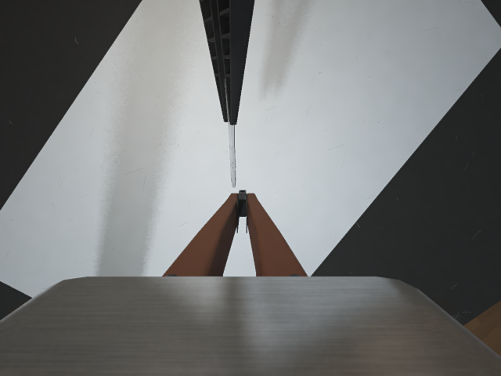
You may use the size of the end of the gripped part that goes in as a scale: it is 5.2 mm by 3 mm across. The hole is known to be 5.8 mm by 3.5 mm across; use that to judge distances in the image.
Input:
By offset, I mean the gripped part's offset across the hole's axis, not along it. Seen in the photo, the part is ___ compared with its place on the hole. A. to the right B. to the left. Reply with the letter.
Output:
B
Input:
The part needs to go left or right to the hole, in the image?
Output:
Right
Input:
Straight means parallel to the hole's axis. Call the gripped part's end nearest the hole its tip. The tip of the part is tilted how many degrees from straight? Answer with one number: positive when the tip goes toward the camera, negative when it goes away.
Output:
-15.6°
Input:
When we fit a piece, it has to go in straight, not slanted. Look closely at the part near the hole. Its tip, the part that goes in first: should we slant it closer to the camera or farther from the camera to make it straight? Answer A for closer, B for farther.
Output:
A
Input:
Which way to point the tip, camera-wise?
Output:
Toward the camera.
